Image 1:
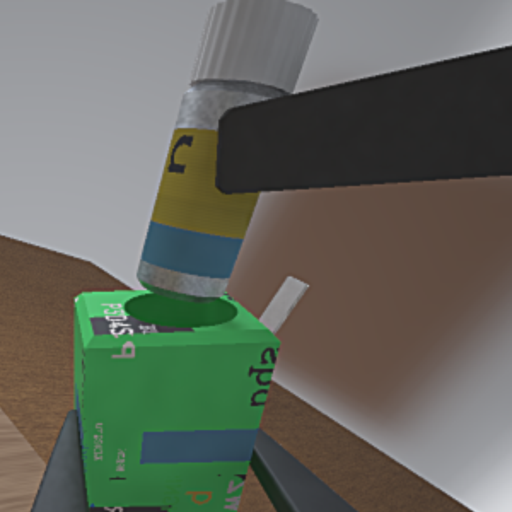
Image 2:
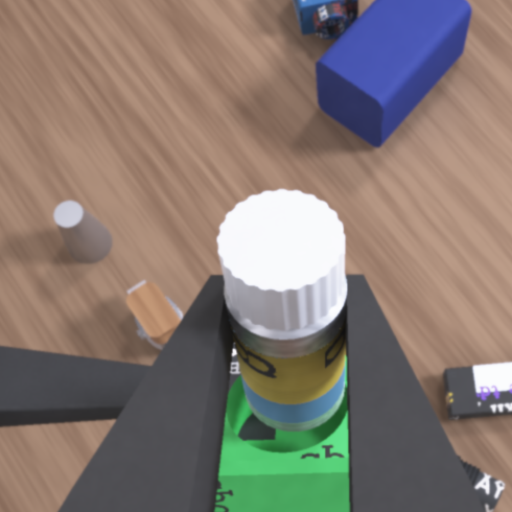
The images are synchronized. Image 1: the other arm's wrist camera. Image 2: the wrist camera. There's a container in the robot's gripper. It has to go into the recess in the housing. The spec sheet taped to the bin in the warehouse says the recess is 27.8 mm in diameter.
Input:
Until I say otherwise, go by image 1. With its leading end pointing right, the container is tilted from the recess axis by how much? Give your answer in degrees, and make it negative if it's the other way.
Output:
-10
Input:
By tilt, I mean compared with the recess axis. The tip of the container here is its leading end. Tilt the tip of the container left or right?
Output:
Right
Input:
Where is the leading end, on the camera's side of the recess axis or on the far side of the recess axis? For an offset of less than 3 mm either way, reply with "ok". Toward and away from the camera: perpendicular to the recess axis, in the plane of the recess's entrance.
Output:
ok
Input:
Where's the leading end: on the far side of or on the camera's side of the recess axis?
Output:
Far side
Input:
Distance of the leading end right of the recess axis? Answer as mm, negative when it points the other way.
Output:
-1
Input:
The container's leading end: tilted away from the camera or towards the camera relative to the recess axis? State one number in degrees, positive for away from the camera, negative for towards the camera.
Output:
-6
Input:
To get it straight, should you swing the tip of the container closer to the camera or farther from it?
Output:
farther
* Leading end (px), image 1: [176, 292]
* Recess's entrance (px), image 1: [179, 307]
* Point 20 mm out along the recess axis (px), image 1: [189, 223]
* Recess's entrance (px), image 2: [287, 401]
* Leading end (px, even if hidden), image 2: [295, 390]
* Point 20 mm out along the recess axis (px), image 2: [277, 341]
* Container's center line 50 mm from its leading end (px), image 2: [282, 254]
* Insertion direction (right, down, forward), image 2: [0.06, 0.67, 0.74]
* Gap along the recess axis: 3 mm
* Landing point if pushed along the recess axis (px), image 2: [296, 399]
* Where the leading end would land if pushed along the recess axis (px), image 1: [175, 305]
